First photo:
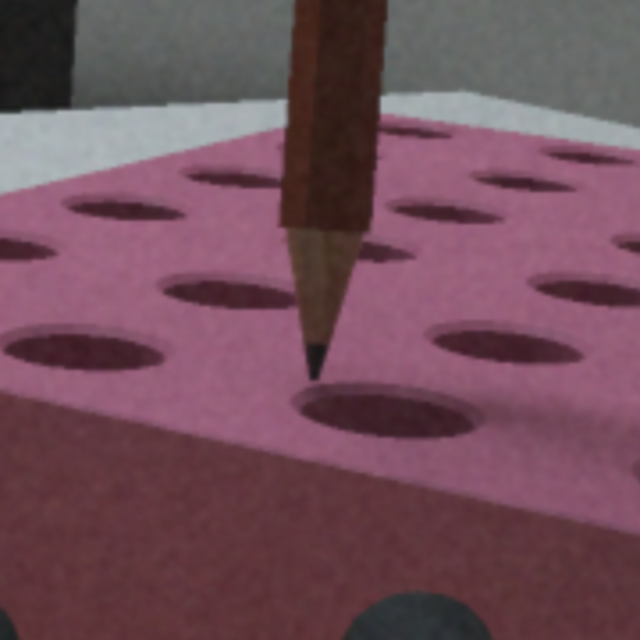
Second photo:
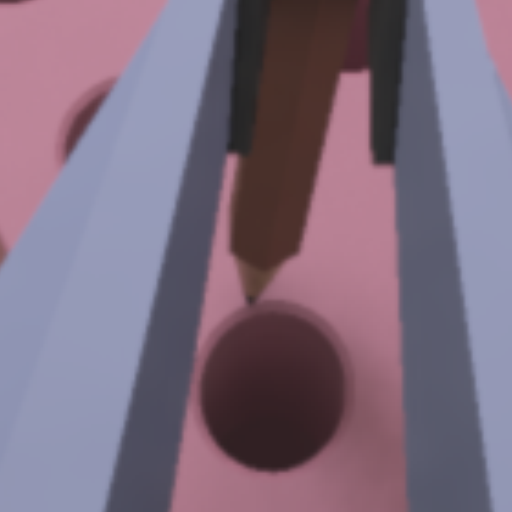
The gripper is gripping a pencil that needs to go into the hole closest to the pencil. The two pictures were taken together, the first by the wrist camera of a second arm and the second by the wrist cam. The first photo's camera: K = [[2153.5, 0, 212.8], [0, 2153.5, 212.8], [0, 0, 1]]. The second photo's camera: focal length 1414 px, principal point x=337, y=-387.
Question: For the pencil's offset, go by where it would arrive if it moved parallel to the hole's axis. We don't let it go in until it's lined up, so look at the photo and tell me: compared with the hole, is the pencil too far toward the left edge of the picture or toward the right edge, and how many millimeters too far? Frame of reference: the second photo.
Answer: Toward the left edge, 3.3 mm
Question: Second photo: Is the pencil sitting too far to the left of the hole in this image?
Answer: Yes
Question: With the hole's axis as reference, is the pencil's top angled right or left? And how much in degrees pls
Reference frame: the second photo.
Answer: 5° right
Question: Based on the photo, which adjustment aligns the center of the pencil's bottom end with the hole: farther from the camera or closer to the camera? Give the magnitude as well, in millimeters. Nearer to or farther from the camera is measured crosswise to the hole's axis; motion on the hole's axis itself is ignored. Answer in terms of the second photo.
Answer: 9.2 mm closer
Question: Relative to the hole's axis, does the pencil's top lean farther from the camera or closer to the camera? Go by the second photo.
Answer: Farther
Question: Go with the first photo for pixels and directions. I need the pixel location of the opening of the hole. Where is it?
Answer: x=387, y=409
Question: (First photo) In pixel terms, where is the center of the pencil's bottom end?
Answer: x=314, y=380
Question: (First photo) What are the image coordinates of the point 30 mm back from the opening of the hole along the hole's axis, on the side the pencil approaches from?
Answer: x=414, y=114
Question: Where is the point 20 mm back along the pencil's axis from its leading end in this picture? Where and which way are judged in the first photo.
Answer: x=327, y=187
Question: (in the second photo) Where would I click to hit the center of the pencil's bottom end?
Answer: x=249, y=302
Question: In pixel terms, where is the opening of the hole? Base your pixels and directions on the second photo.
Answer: x=273, y=386
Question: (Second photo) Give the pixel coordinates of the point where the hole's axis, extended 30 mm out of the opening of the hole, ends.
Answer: x=279, y=296
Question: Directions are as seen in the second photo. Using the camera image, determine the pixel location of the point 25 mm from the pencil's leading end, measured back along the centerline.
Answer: x=272, y=187
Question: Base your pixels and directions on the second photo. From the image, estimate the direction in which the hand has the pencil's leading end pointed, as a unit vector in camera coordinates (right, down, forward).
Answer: [-0.14, 0.80, 0.58]
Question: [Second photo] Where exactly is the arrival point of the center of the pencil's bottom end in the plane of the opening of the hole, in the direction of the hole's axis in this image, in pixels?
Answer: x=249, y=303
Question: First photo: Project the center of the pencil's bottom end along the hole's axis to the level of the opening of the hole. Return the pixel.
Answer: x=313, y=386
